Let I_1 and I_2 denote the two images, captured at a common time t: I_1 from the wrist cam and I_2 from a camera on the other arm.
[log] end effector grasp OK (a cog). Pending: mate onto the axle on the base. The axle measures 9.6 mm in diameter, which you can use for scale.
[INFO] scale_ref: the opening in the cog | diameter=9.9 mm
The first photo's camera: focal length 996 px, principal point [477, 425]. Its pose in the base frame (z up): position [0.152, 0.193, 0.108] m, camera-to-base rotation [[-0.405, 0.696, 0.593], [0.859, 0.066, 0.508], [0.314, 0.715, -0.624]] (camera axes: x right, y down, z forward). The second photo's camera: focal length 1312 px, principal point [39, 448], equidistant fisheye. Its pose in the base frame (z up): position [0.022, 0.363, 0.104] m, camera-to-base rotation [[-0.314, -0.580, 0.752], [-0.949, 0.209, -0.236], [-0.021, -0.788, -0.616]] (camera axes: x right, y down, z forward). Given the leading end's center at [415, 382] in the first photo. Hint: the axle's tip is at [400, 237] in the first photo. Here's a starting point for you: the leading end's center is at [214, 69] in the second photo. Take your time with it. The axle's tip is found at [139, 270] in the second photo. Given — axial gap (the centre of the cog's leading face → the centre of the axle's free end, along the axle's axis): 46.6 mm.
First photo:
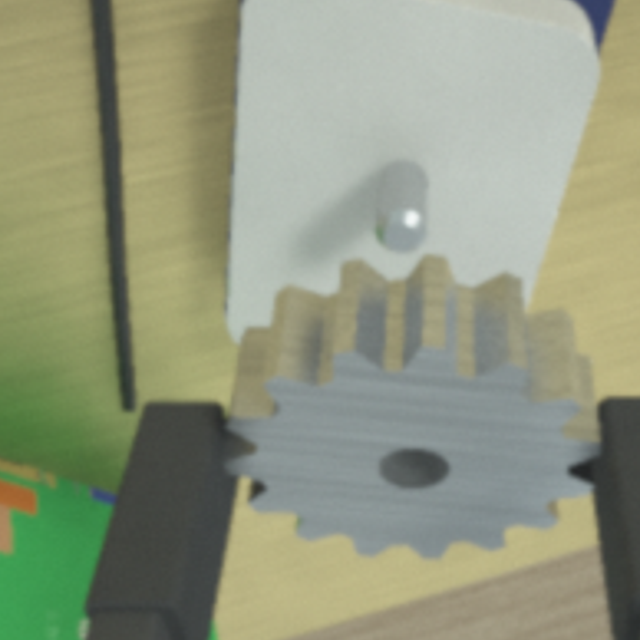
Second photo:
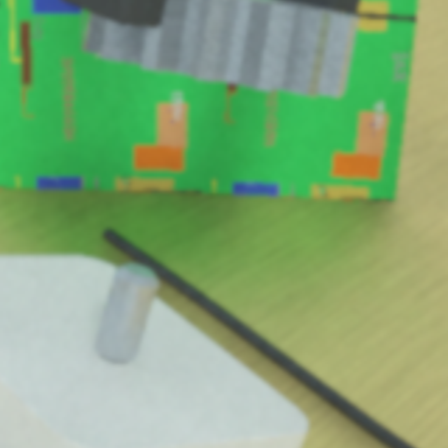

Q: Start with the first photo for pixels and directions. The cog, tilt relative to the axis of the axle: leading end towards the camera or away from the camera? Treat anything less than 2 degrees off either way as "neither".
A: Towards
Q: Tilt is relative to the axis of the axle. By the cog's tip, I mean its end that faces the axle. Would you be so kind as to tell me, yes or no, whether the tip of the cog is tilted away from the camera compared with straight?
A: No
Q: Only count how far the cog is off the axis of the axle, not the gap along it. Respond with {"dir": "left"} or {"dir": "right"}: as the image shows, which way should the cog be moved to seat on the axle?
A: {"dir": "left"}
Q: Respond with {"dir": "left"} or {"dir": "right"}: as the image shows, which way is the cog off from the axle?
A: {"dir": "right"}
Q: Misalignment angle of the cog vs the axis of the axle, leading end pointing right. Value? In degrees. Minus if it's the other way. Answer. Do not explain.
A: 0
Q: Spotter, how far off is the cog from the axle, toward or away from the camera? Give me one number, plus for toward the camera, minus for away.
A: +7.0 mm
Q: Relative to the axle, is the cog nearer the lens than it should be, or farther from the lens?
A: Nearer
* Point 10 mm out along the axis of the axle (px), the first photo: [399, 270]
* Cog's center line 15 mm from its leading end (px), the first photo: [413, 467]
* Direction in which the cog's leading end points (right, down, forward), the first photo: [-0.02, -0.80, 0.59]
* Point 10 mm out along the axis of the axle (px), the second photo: [151, 226]
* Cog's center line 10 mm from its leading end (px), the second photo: [222, 19]
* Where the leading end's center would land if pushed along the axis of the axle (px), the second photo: [150, 285]
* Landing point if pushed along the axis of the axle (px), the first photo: [420, 205]
